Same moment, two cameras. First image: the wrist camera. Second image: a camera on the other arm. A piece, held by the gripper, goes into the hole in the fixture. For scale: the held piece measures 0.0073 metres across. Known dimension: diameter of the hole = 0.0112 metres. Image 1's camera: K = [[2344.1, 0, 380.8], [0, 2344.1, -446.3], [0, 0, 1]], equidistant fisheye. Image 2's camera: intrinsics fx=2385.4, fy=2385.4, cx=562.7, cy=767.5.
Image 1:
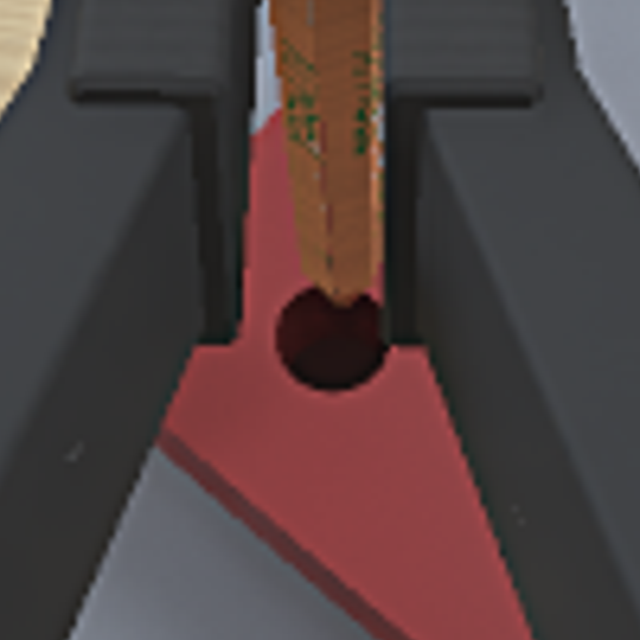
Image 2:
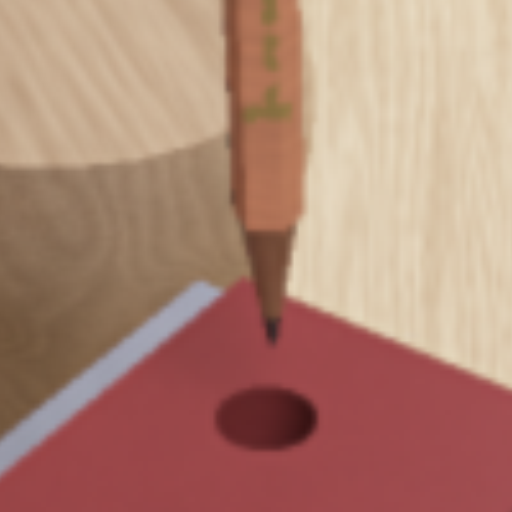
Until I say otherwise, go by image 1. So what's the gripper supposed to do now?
It's lined up and straight, so slide it straight in.
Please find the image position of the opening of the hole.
[332, 336]
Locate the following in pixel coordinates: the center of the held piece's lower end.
[344, 303]
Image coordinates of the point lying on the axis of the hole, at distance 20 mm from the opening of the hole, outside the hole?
[328, 287]
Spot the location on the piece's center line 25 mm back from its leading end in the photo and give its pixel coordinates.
[340, 232]
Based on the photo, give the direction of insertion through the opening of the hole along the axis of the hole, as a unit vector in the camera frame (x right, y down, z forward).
[0.00, 0.53, 0.85]
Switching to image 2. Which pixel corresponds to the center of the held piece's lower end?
[272, 344]
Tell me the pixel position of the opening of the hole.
[266, 418]
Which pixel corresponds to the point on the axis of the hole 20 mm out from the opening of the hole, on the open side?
[260, 263]
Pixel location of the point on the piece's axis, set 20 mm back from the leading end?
[267, 179]
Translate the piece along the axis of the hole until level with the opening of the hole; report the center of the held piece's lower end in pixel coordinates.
[275, 425]
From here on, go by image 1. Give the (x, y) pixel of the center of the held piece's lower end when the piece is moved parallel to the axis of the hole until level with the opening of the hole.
[346, 328]
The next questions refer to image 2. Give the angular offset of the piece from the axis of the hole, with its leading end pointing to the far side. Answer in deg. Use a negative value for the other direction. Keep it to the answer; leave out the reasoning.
0.0
